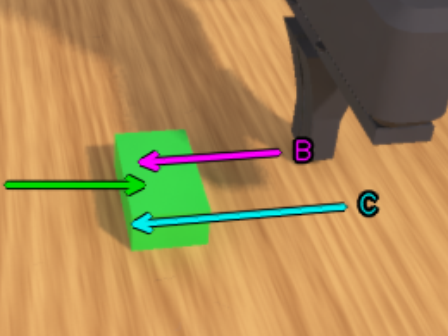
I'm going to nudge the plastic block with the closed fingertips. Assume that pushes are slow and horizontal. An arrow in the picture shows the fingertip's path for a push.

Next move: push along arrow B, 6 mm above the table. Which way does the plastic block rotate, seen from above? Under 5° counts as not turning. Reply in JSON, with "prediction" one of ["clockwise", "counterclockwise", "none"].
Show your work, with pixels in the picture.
The push goes from [277, 152] to [142, 162].
In the picture, it goes mostly left.
The center of mass is at [159, 187].
The push's line passes above the center of mass.
Pushing left, above the center of mass, turns it counterclockwise.
Answer: {"prediction": "counterclockwise"}
